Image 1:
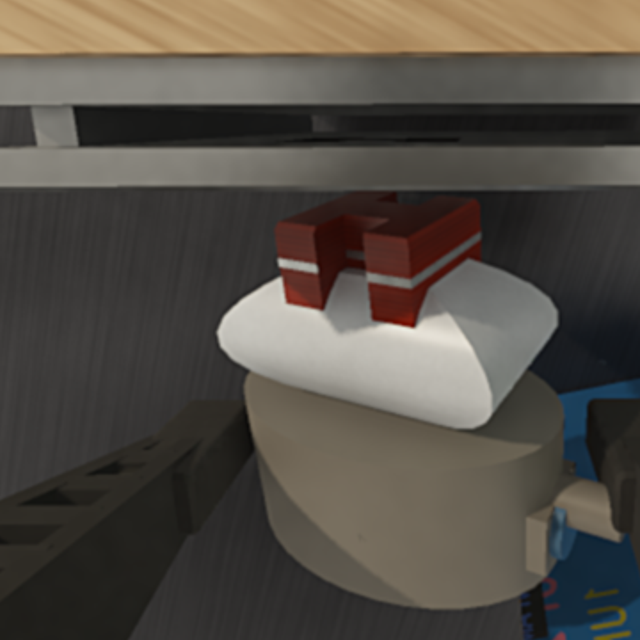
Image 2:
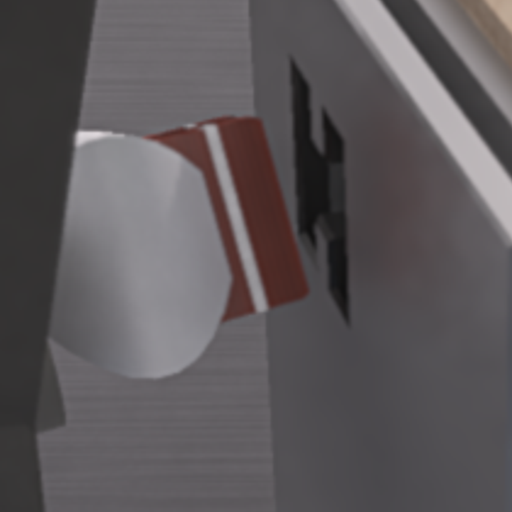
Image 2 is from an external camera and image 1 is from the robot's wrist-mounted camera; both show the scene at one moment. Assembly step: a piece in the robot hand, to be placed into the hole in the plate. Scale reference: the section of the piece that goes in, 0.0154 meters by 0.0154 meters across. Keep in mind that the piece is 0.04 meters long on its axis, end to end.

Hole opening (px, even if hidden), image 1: (379, 169)
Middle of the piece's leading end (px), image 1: (381, 209)
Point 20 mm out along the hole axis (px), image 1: (387, 353)
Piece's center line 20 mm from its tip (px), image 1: (395, 375)
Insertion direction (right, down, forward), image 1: [0.00, -0.97, -0.25]
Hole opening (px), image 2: (319, 190)
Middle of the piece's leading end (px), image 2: (271, 202)
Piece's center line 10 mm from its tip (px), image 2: (156, 234)
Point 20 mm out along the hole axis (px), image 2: (83, 222)
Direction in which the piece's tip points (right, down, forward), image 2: [0.92, -0.29, 0.26]
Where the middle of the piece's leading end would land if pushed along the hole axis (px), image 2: (319, 196)
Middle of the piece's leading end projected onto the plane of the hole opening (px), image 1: (380, 168)
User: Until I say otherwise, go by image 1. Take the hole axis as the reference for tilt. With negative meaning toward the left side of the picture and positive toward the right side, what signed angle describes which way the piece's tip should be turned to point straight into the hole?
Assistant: +2°
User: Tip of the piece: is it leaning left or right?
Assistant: Left.
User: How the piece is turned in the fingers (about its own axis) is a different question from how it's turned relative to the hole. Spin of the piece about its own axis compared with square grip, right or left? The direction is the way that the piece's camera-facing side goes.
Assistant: Left
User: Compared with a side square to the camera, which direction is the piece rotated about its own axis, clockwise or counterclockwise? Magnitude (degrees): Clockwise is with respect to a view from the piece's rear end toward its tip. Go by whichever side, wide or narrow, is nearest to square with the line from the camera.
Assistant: Counterclockwise, 34°
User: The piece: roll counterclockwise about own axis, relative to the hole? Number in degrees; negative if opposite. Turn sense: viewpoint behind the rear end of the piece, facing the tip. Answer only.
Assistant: 25
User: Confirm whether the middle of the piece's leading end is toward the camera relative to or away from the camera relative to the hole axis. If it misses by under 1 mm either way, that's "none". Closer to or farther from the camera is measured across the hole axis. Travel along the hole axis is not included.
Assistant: none
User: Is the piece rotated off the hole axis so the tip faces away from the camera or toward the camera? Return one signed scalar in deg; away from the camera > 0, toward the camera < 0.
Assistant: -8
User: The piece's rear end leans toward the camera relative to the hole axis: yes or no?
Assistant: No
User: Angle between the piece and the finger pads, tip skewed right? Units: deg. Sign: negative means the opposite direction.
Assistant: -1
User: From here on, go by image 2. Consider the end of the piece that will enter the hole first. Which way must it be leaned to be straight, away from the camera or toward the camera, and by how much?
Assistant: Away from the camera, 3°
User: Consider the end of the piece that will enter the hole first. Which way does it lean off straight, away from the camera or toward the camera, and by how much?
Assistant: Toward the camera, 3°
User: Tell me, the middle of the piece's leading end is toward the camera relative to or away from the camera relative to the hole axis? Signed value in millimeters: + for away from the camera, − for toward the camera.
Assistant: 0.3
